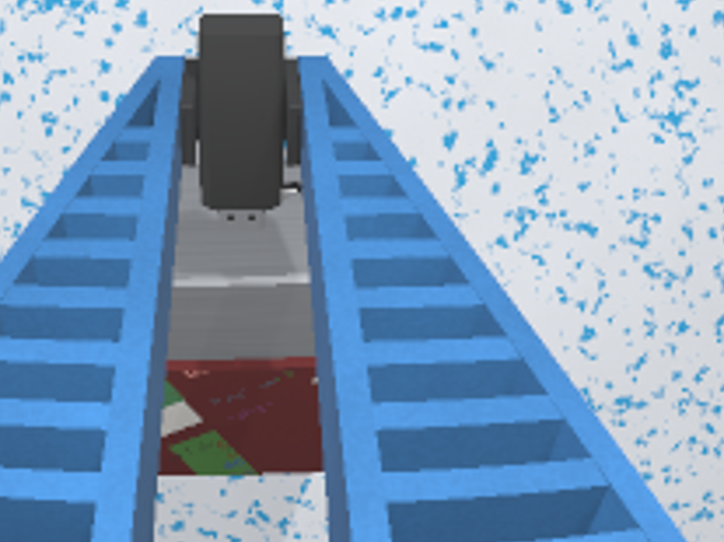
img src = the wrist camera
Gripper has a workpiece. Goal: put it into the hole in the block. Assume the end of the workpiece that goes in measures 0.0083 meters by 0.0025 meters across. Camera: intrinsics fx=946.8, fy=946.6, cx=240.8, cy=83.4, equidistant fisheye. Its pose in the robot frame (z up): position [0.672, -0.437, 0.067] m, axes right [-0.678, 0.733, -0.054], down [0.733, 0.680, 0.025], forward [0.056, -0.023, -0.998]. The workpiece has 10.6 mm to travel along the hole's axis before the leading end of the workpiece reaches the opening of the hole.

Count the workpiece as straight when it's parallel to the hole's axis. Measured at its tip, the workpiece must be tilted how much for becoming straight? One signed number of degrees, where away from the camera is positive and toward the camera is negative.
+6°
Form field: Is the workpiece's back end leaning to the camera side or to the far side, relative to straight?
The back end leans 6° to the far side.
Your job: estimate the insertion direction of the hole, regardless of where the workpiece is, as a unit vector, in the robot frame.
[0.57, 0.59, -0.57]
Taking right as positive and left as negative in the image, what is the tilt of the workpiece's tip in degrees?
-4°
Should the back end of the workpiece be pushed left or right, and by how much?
Left, 4°
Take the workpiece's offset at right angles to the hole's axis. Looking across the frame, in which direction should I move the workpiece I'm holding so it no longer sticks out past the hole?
To the right.
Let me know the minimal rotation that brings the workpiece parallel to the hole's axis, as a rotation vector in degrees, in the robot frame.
[-3, 6, 3]
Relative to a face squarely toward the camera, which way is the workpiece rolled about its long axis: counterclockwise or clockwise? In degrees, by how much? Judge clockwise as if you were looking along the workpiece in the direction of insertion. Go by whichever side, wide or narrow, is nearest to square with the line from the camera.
Unclear from this view: probably between 13° clockwise and 16° counterclockwise. A closer look or another angle would help.
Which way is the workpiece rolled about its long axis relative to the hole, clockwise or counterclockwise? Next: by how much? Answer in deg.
Hard to tell from this view: somewhere between 12° clockwise and 18° counterclockwise. A closer look or another angle would help.
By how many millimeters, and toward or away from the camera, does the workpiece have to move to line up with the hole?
21.1 mm away from the camera.
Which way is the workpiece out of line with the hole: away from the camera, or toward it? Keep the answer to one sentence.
It is out of line toward the camera.
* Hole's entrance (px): (281, 188)
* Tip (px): (241, 228)
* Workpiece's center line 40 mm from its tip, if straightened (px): (222, 40)
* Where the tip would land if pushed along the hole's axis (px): (245, 268)
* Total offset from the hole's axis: 22.6 mm
